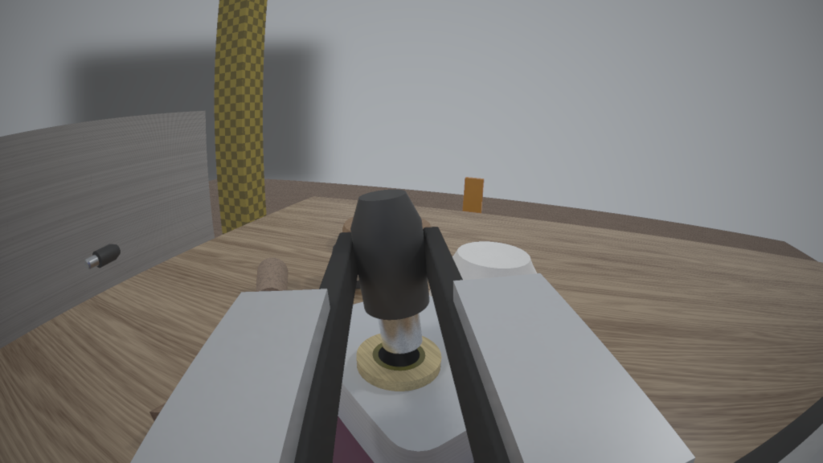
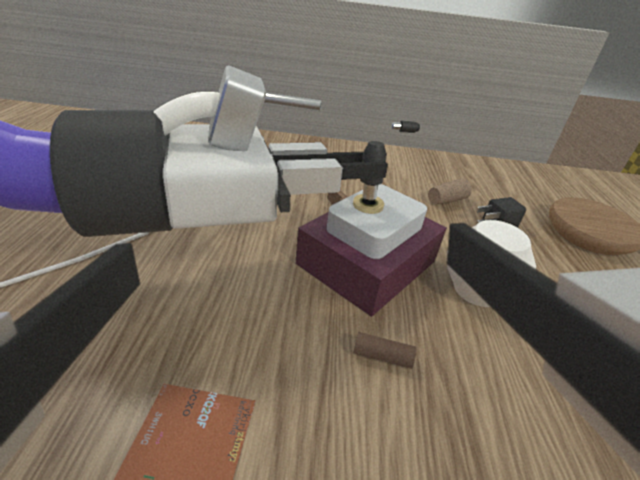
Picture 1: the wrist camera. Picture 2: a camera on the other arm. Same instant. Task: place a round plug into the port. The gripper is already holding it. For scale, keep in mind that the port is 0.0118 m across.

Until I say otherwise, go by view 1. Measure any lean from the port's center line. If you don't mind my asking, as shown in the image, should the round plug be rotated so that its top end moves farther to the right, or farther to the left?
Its top end should move 8° farther to the right.
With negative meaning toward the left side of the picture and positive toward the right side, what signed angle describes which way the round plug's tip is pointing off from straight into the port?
+8°
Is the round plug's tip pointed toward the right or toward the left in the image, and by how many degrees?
Toward the right, 8°
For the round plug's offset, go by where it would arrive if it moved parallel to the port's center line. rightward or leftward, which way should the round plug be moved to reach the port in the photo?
leftward
